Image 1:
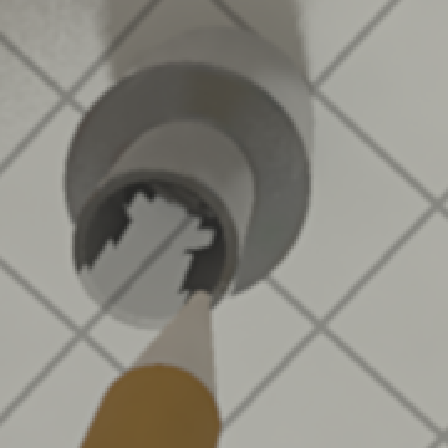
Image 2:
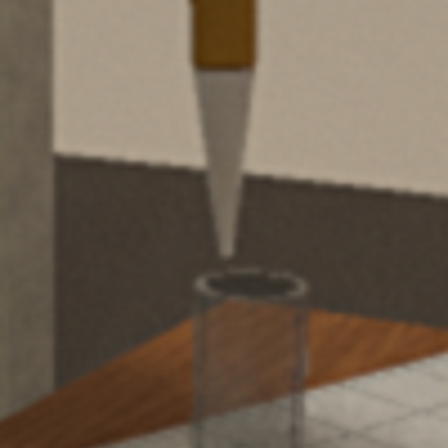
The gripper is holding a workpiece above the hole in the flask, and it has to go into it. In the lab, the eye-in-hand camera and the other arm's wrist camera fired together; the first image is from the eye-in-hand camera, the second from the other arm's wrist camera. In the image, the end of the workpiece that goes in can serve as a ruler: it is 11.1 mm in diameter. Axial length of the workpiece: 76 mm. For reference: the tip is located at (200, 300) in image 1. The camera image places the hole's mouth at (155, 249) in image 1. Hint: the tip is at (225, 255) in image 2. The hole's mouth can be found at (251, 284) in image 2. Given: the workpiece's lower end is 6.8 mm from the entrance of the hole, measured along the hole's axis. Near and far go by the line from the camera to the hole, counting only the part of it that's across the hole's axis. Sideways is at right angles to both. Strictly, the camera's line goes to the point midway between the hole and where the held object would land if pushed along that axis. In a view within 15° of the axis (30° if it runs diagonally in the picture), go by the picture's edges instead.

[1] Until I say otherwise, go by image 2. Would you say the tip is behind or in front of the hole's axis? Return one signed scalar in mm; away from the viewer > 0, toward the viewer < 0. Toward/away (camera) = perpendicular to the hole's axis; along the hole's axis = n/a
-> -6.1
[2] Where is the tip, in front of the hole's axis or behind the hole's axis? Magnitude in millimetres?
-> In front, 6.1 mm
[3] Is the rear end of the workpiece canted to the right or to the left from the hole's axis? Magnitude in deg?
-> Left, 2.2 degrees
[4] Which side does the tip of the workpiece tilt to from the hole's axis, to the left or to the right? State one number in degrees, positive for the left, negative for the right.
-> -2.2
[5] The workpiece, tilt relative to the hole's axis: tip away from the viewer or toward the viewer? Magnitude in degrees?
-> Toward, 1.4 degrees
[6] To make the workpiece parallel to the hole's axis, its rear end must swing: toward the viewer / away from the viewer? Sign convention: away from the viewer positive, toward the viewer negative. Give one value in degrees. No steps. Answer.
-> -1.4
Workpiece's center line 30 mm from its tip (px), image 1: (165, 403)
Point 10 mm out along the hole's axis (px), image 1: (144, 271)
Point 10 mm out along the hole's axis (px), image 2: (253, 231)
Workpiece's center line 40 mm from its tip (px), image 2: (223, 31)
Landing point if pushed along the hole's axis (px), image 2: (224, 292)
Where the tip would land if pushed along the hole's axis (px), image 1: (205, 284)
